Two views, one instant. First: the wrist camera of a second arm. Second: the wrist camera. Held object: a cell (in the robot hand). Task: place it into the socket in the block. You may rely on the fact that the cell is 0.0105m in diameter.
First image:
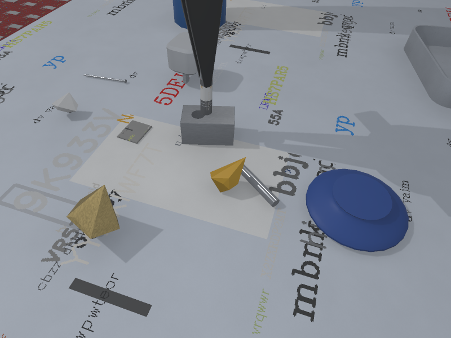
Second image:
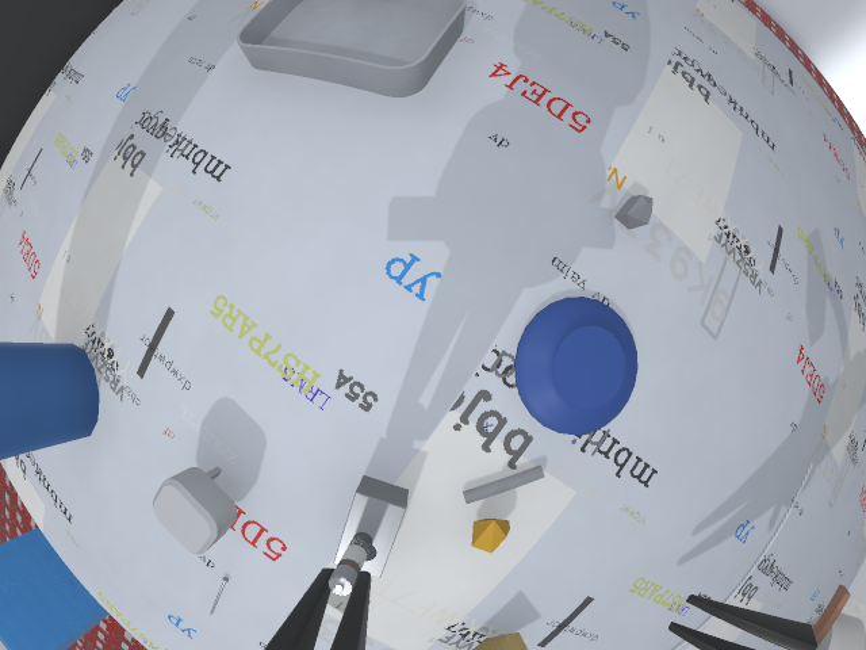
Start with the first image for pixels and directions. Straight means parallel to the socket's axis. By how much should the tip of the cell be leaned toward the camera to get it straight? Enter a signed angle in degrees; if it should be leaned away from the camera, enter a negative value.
-4°
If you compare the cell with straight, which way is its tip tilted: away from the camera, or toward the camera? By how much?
Toward the camera, 4 degrees
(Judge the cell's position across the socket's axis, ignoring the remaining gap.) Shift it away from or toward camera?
Toward
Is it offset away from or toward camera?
Away
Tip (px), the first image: [206, 112]
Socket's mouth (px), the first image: [198, 114]
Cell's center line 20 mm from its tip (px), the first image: [206, 92]
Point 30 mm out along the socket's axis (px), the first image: [197, 86]
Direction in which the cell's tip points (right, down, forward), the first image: [-0.04, 0.73, 0.69]
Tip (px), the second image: [363, 540]
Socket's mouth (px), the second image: [365, 551]
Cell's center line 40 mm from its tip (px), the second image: [342, 581]
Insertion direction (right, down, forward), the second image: [0.00, 0.03, 1.00]
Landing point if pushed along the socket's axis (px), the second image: [363, 539]
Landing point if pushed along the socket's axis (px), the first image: [206, 112]
